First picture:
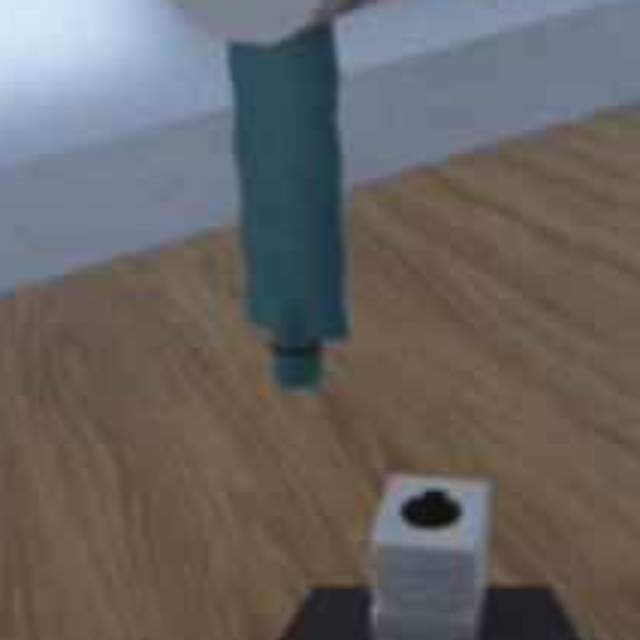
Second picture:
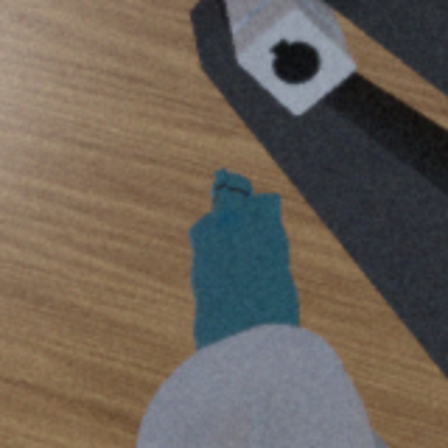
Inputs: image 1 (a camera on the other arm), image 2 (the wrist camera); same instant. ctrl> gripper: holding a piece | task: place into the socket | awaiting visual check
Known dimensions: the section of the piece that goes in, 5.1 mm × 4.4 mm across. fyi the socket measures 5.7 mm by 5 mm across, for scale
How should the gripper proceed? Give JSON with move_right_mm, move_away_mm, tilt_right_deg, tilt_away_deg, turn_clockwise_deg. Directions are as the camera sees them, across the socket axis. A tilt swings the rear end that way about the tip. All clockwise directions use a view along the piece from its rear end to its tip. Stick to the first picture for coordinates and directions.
{"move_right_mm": 11.2, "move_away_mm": -2.1, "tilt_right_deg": 1, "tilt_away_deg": -1, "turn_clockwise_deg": -17}
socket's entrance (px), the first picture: (431, 511)
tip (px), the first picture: (298, 376)
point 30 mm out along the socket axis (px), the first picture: (431, 190)
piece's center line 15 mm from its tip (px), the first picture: (289, 211)
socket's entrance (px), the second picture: (296, 63)
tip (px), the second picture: (231, 189)
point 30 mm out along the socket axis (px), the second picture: (343, 222)
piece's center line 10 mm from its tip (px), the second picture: (237, 248)
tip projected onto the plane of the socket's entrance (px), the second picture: (222, 128)
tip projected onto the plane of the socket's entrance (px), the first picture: (302, 502)
